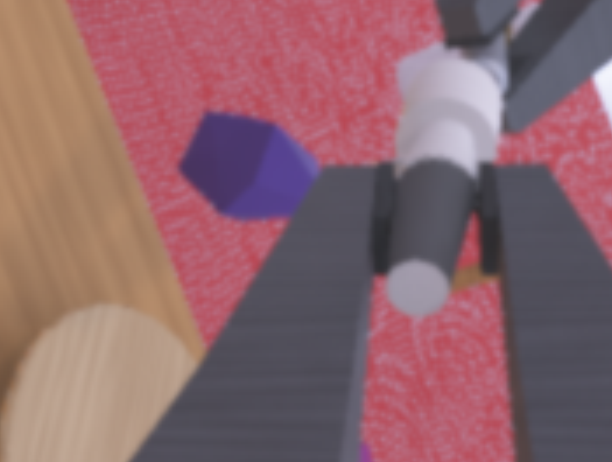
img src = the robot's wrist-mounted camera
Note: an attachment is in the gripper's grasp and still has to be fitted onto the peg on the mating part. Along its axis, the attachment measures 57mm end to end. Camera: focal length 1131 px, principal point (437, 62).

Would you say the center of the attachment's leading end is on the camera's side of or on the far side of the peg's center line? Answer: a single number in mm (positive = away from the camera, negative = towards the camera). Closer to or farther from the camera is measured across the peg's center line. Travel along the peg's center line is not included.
-1
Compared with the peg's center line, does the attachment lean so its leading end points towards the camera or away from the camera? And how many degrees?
0°
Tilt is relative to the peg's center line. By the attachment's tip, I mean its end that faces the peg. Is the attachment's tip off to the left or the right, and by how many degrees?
The right, 3°
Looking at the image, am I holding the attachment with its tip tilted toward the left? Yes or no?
No
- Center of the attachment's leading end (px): (454, 102)
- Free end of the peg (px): (482, 83)
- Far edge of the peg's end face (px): (482, 100)
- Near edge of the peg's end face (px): (483, 67)
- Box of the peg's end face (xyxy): [465, 67, 500, 100]
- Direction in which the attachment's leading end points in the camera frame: [0.09, -0.36, 0.93]
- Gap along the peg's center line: 9 mm
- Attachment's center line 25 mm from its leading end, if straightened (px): (450, 171)
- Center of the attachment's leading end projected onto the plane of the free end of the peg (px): (455, 80)
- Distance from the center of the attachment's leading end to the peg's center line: 5 mm
